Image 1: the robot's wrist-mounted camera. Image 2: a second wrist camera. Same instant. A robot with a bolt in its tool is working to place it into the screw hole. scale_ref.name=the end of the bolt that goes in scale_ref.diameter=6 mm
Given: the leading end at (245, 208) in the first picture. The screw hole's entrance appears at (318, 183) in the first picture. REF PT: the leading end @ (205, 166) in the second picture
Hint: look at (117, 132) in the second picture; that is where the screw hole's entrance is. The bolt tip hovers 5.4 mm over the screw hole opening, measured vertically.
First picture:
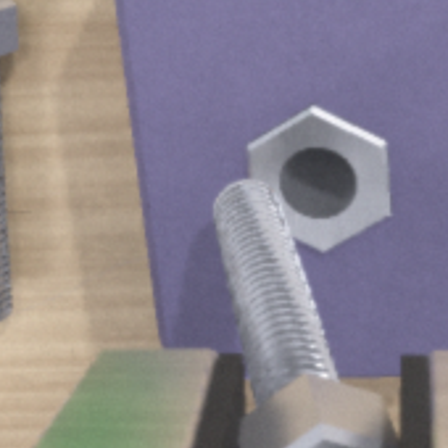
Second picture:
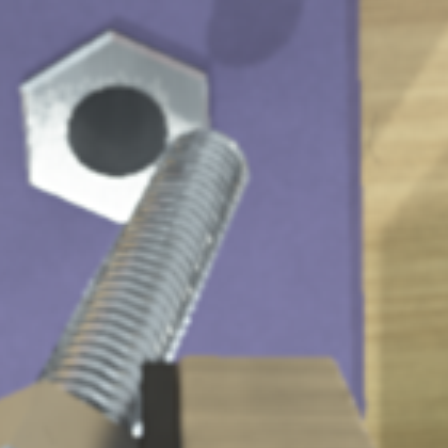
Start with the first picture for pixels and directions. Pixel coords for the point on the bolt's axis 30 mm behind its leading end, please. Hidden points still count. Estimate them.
(301, 407)
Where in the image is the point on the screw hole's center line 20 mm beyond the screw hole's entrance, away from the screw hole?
(289, 296)
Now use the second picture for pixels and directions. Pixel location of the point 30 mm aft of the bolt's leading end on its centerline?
(77, 427)
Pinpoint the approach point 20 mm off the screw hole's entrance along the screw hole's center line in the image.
(124, 281)
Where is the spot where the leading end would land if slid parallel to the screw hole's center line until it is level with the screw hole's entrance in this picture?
(200, 131)
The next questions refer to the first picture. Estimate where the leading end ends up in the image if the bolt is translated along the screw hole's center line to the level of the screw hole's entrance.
(255, 181)
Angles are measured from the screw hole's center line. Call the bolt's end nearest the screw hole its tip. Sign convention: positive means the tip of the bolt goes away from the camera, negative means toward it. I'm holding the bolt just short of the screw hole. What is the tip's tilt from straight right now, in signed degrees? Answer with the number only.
5
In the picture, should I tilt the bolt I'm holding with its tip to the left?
No
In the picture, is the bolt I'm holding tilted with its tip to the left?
Yes
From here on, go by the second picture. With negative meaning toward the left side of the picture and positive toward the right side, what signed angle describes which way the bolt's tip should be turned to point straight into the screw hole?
-16°
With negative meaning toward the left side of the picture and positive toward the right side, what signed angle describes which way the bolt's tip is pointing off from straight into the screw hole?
+16°
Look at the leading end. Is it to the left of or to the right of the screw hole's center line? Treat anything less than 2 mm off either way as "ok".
right
